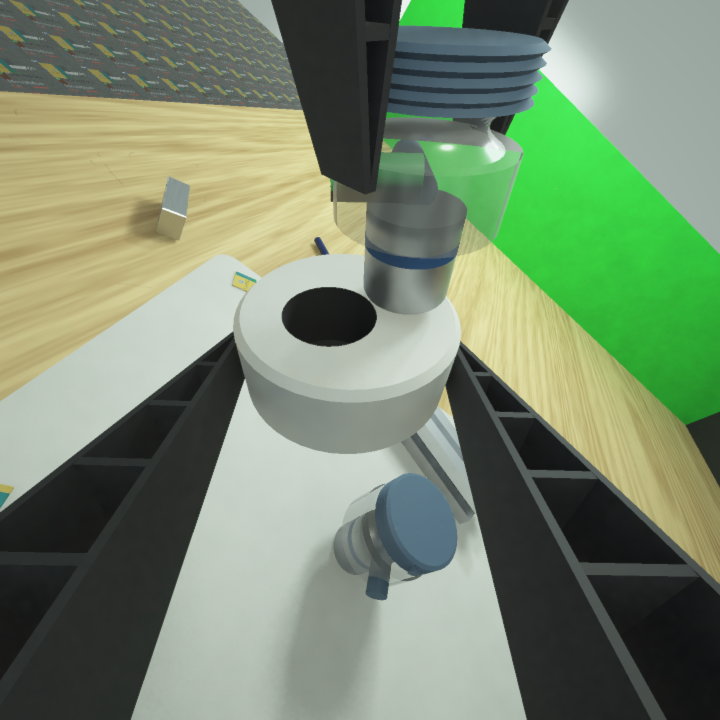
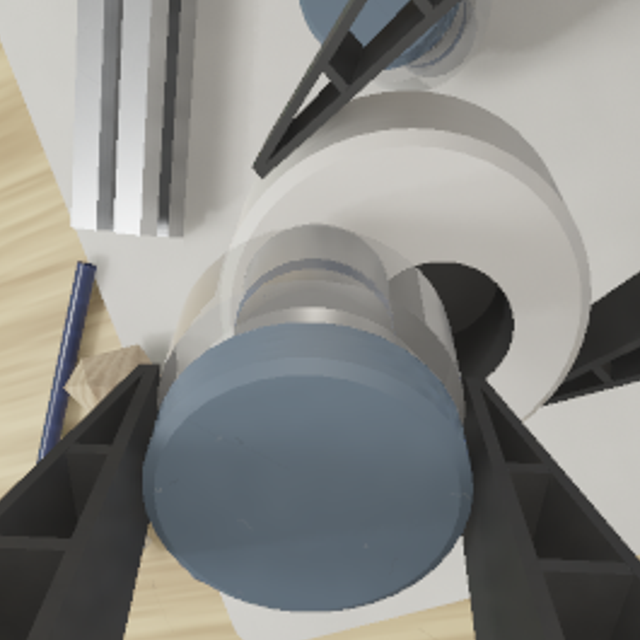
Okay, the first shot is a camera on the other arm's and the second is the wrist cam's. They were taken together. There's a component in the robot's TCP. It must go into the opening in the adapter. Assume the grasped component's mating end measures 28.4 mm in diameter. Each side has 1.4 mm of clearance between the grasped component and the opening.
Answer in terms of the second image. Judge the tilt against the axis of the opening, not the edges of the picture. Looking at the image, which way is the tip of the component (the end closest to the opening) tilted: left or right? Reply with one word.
left
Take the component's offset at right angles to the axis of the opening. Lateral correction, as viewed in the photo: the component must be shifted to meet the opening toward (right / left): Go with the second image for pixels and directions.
Right
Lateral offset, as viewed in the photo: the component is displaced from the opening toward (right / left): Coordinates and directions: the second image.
Left
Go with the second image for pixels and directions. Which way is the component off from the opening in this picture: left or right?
left
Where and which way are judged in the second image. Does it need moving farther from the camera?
Yes.
